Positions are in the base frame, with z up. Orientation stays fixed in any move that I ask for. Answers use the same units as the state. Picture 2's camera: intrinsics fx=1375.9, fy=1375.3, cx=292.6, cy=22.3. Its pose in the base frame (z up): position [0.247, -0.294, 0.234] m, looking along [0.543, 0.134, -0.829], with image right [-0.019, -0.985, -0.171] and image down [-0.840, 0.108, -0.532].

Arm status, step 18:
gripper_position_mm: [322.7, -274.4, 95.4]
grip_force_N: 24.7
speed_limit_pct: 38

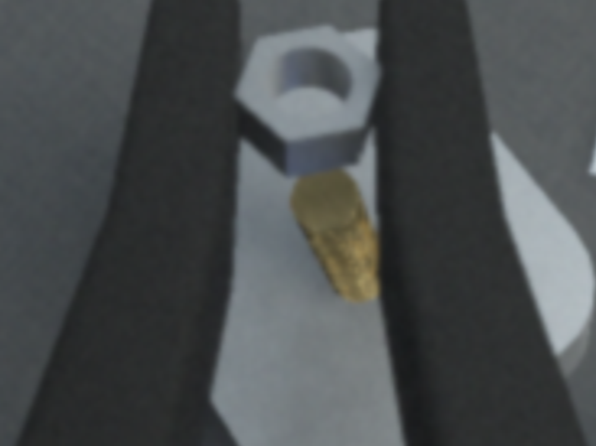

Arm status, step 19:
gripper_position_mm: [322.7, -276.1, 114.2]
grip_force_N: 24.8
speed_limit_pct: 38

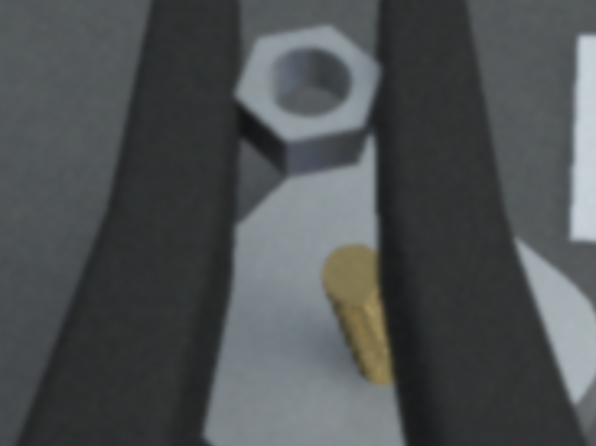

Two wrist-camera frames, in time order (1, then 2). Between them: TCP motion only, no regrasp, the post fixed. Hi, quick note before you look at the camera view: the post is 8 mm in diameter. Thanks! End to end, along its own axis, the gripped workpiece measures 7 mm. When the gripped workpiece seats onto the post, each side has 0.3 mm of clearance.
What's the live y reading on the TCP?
-276.1 mm
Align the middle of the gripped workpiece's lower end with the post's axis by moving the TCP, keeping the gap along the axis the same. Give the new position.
[319.4, -276.1, 114.2]
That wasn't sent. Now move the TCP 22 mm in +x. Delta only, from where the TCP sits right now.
[22.0, 0.0, 0.0]
